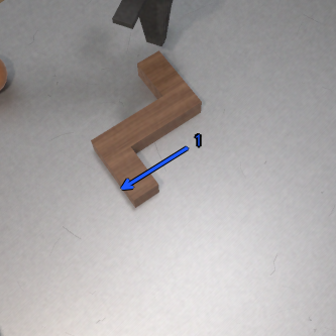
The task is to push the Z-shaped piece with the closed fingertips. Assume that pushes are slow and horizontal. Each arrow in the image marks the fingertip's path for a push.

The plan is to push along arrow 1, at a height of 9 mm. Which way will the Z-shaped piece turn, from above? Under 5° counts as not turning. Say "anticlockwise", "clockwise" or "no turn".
clockwise

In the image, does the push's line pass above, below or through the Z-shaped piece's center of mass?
Below it

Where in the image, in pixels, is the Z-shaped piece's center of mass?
(147, 126)

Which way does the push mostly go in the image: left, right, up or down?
left

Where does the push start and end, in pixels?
From (186, 148) to (123, 187)
